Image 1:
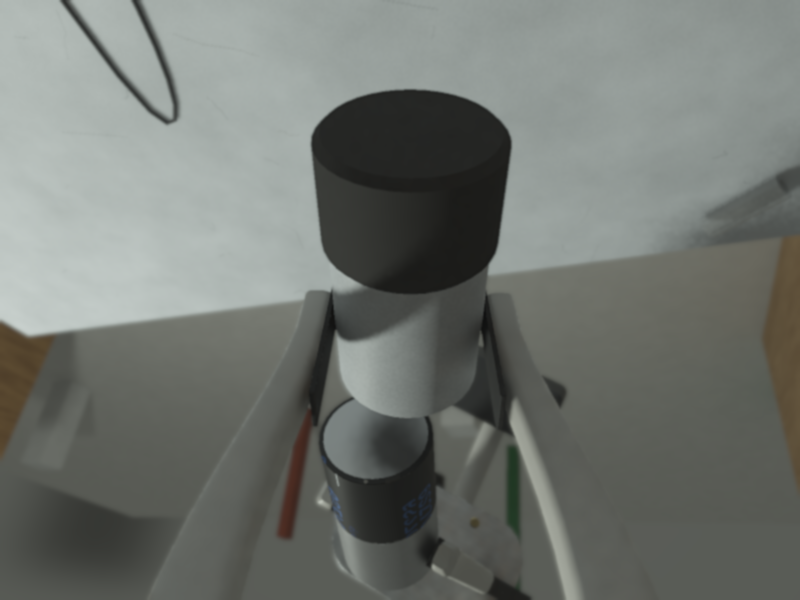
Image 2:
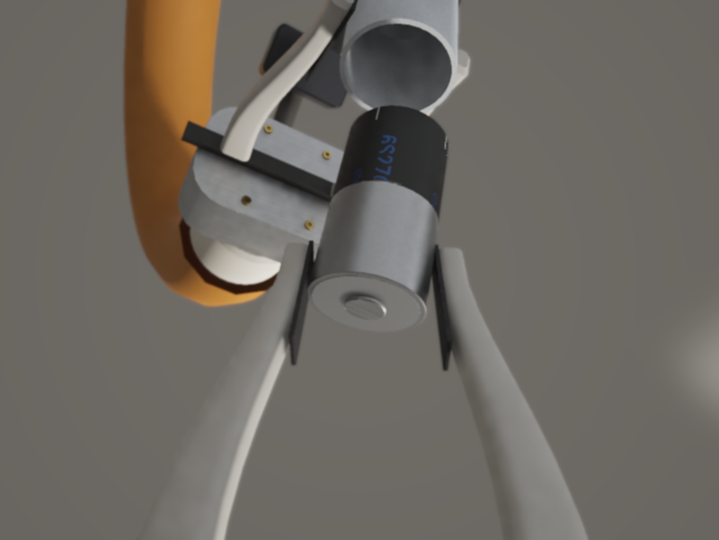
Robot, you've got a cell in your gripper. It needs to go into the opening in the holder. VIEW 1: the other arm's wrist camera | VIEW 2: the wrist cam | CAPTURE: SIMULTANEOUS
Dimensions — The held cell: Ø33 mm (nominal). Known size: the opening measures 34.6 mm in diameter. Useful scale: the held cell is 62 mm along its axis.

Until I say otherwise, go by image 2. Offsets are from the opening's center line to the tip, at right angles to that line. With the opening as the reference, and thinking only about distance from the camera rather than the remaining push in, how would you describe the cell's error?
Further from the camera than the target
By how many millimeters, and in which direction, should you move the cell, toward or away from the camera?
14.7 mm toward the camera
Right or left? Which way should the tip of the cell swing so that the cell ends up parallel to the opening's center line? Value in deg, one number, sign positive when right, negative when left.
-4.6
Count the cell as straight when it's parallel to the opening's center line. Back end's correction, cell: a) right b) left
a
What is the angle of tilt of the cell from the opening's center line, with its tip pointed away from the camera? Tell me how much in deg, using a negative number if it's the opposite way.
-0.8
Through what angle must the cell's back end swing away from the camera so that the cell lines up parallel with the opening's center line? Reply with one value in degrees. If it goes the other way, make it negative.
-0.8
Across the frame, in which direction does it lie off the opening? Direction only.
right
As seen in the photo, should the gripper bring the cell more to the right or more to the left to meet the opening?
It should bring it more to the left.
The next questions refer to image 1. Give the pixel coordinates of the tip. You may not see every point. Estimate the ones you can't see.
[375, 433]
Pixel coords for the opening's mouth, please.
[407, 362]
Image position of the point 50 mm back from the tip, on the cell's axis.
[388, 526]
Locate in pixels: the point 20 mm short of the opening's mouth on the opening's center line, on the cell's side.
[407, 406]
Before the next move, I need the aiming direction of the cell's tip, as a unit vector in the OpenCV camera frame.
[-0.06, -0.76, -0.64]
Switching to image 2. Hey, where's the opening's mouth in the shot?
[397, 72]
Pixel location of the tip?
[398, 144]
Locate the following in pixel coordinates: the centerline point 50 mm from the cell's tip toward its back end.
[372, 272]
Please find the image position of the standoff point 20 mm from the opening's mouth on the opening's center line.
[393, 115]
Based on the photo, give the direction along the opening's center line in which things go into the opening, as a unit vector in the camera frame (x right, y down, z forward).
[0.10, -0.84, 0.54]
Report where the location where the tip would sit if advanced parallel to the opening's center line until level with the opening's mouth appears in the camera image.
[401, 108]
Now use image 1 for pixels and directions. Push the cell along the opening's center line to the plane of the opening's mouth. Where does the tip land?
[374, 396]
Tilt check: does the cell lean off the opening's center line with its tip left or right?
left
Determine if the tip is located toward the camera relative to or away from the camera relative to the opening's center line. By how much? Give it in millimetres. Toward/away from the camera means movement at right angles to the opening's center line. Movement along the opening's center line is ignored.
toward, 11.7 mm
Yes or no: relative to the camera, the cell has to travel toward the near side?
No
